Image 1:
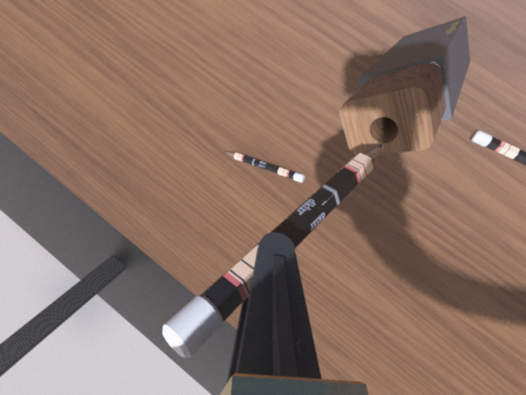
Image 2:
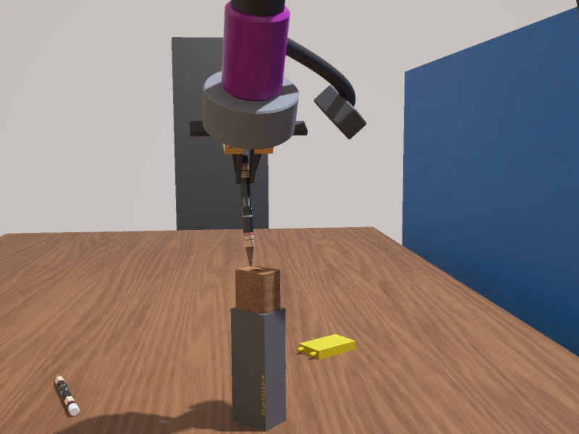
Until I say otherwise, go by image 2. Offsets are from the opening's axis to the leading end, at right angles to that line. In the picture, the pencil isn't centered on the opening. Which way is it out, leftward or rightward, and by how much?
Leftward, 4.3 mm
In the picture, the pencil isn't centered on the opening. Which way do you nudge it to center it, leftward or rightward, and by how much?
Rightward, 4.3 mm
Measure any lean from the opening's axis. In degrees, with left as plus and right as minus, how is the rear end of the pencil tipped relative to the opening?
+3°
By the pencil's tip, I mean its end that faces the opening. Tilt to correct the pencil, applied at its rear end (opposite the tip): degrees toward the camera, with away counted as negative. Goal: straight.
7°
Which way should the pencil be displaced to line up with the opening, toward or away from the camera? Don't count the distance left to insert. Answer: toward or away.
away
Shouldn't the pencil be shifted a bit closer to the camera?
No
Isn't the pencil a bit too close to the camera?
Yes
